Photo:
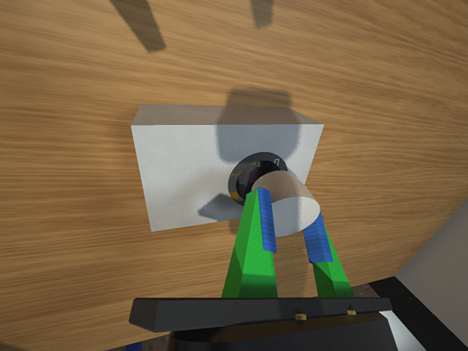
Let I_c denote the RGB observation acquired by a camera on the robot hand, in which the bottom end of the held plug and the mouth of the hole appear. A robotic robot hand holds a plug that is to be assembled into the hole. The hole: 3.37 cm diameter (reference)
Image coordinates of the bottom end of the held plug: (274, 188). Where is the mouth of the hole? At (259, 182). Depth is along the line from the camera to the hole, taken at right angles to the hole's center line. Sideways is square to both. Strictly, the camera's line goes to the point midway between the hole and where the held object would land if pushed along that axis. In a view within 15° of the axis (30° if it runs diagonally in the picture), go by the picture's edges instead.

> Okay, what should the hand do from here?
Swing the plug's back end 12.8° to the right and 4.1° nearer to the camera, pivoting on its leading end. Move the plug 5.4 mm to the left and 4.3 mm further from the camera. Then slide it straight in.
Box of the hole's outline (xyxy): [235, 160, 280, 201]
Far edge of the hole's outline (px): (269, 195)
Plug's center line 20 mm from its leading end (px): (285, 215)
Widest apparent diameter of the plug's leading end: 47 px
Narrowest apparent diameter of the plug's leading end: 30 px
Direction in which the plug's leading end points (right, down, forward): [-0.14, -0.68, 0.72]
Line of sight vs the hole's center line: 41.6°
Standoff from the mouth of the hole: 17.5 mm
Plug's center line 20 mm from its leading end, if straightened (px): (291, 209)
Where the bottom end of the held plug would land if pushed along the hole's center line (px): (262, 173)
